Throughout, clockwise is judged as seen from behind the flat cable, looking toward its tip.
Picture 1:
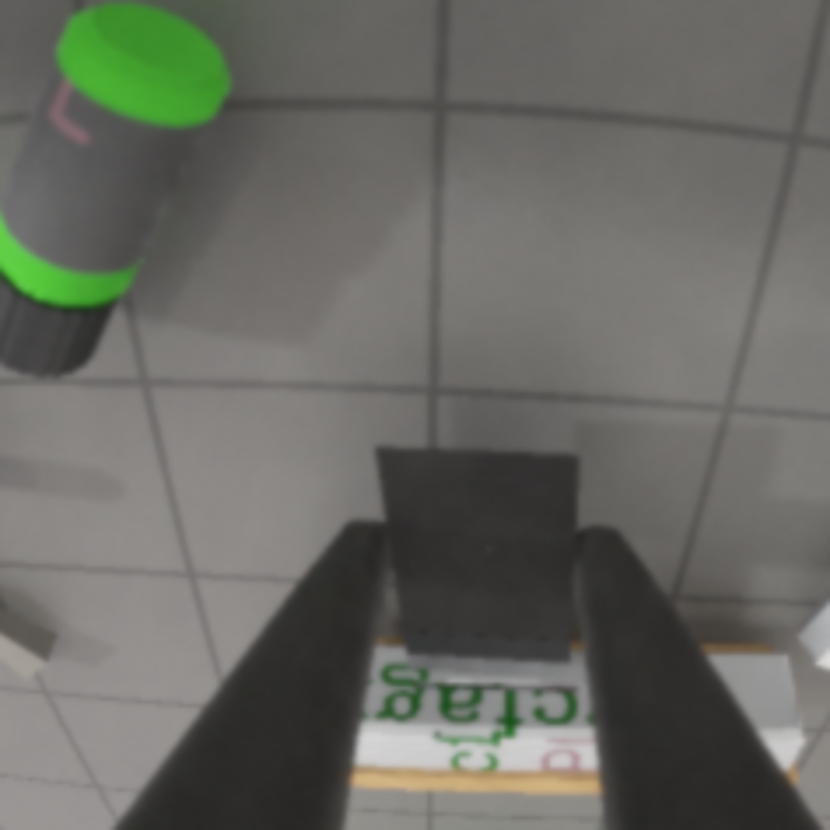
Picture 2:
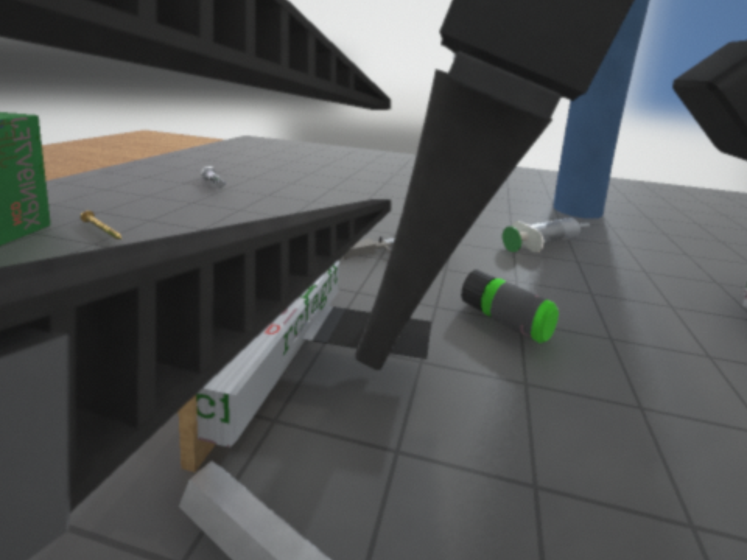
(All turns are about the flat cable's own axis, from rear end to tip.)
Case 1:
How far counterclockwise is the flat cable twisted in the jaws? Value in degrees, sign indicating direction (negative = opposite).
-5

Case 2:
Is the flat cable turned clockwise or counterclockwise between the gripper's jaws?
clockwise
